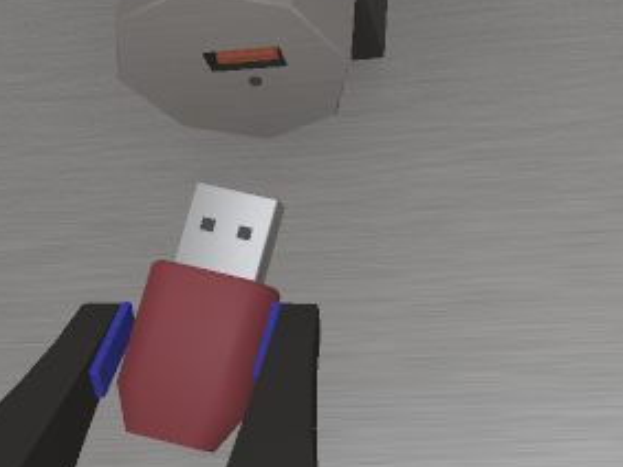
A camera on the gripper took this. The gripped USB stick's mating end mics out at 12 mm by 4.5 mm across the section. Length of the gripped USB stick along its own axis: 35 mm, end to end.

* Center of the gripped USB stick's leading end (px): [241, 193]
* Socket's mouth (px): [245, 59]
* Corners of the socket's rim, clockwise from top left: [201, 52], [278, 46], [288, 65], [212, 72]
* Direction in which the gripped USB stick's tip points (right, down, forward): [0.24, -0.96, 0.17]
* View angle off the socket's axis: 52°
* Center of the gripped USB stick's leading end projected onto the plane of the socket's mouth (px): [259, 52]

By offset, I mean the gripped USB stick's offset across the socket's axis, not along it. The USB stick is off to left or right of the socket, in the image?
Right

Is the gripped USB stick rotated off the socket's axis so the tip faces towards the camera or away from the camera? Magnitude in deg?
Towards, 20°

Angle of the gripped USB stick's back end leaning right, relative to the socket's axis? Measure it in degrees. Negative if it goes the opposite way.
-8

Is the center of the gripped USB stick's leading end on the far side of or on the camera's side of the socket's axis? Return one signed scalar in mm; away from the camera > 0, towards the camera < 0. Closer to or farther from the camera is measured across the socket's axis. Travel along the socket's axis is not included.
-2.3

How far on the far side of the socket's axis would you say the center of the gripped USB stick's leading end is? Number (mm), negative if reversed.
-2.3

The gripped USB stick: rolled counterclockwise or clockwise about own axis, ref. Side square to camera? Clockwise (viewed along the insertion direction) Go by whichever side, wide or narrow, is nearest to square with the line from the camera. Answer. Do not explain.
Counterclockwise

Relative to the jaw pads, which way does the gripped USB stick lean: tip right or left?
Right

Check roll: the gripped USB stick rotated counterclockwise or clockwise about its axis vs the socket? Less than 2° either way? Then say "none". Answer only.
Clockwise

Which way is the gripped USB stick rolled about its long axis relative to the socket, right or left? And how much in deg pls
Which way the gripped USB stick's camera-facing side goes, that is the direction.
Right, 8°
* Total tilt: 22°
